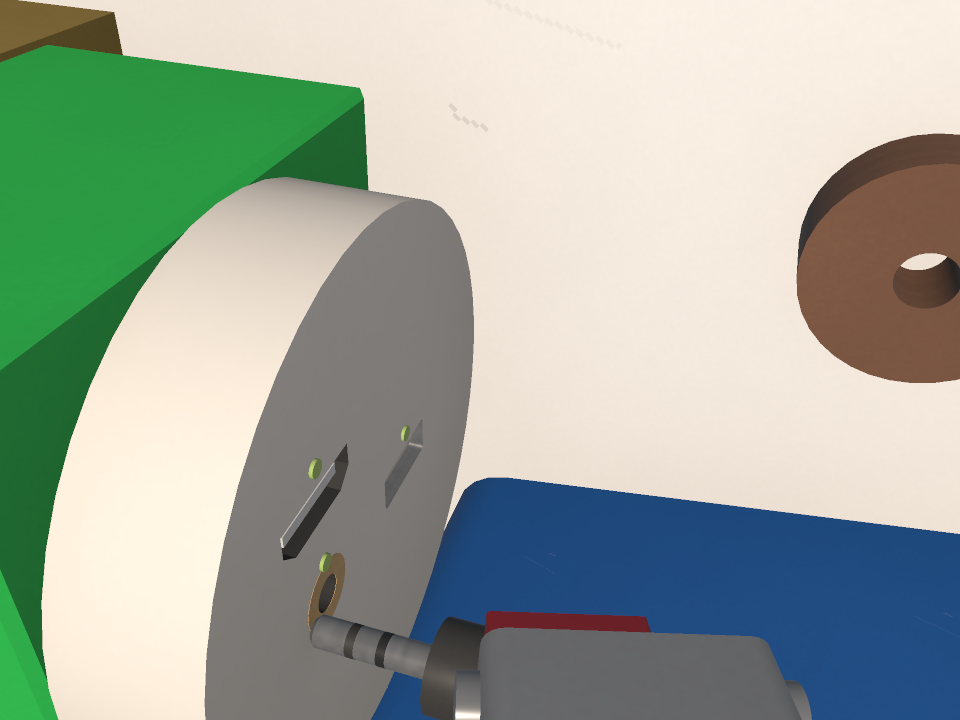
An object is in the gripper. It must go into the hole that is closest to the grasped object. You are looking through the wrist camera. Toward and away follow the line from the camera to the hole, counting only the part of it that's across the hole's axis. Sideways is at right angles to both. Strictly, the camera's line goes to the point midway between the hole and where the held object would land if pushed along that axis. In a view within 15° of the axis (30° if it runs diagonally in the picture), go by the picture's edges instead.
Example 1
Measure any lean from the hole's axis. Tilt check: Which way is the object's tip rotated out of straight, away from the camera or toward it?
The tip is rotated 3° away from the camera.
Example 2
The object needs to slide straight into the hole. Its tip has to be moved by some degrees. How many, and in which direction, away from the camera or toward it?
3 degrees, toward the camera.
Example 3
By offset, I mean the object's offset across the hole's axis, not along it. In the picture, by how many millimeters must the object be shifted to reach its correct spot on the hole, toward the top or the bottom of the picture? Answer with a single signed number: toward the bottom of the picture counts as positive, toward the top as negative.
-4 mm
